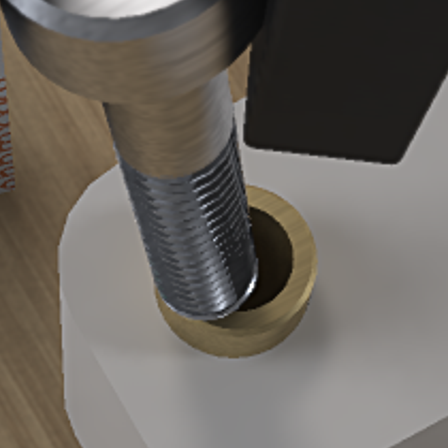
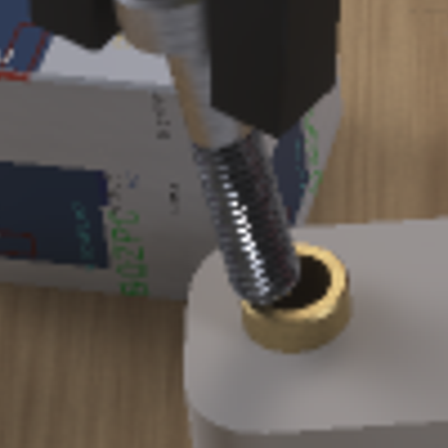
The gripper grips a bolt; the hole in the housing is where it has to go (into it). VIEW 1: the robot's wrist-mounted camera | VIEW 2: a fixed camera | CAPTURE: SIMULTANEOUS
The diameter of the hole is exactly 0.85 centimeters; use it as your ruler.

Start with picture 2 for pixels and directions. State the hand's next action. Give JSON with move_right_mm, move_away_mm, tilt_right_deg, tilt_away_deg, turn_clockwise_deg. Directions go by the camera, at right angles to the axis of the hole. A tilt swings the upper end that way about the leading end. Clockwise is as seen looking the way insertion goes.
{"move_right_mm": 2.9, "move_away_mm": -0.2, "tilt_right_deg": 7, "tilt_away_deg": -6, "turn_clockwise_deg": 0}
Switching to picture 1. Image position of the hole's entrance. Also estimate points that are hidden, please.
(237, 257)
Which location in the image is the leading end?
(206, 273)
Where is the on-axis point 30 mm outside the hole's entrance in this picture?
(279, 47)
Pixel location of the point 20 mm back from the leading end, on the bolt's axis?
(176, 142)
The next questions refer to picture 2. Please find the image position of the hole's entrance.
(293, 282)
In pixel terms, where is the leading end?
(266, 280)
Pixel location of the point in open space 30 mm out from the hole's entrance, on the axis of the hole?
(270, 88)
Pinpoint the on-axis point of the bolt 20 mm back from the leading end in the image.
(228, 143)
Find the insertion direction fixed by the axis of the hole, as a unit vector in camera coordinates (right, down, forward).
[-0.01, 0.82, 0.58]
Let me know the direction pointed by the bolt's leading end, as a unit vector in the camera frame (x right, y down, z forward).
[0.13, 0.85, 0.51]
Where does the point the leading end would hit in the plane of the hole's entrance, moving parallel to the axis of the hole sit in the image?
(267, 285)
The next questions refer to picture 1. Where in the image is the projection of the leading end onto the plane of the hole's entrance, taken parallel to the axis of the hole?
(205, 277)
